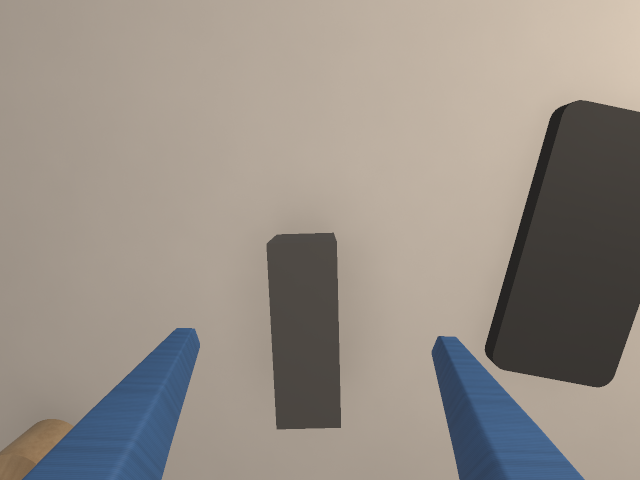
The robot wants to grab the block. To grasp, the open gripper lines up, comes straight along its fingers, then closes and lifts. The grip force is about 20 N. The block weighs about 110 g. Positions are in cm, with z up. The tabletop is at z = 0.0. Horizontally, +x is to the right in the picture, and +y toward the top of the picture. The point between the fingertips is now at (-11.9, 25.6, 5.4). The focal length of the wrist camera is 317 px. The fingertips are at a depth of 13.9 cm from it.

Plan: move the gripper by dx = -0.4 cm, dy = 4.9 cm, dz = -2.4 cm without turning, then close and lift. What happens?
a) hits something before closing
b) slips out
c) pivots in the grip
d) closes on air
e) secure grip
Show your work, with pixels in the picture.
Open fingertips: (203, 220) and (415, 227)
Their height above the table: 3.0 cm
Way in: clear.
The fingers overlap it by 1.2 cm from their tips.
Width at the pads: 3.2 cm
Once gripped, the pads press on it head-on.
Weight: about 110 g
Center of mass: (306, 324)
The pads can hold that.
Answer: e

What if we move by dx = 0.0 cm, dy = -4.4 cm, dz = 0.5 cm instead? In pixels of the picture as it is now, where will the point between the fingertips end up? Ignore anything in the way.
(316, 440)

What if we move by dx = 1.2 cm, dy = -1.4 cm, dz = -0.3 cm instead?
(343, 367)
